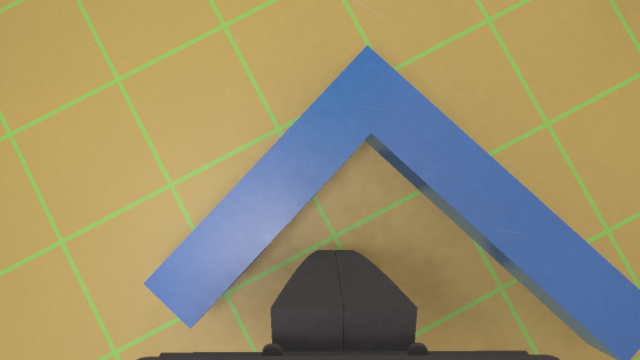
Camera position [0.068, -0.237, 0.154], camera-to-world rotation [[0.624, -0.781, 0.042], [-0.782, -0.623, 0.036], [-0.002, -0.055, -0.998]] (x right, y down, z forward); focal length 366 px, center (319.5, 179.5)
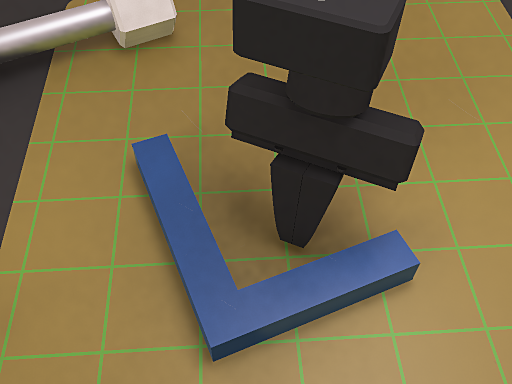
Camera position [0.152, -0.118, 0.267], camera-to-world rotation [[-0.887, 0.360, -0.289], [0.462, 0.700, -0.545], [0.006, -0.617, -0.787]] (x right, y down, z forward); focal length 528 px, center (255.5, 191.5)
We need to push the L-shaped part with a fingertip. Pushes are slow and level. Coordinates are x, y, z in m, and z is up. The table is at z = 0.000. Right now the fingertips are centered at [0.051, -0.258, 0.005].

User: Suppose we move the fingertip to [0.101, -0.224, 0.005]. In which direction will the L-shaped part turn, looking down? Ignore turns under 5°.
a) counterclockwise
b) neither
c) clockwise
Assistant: c

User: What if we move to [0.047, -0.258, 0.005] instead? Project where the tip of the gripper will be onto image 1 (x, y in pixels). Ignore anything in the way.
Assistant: [328, 272]

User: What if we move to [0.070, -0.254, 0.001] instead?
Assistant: [355, 220]

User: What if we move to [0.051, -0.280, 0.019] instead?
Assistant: [383, 309]

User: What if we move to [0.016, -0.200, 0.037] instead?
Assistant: [126, 256]
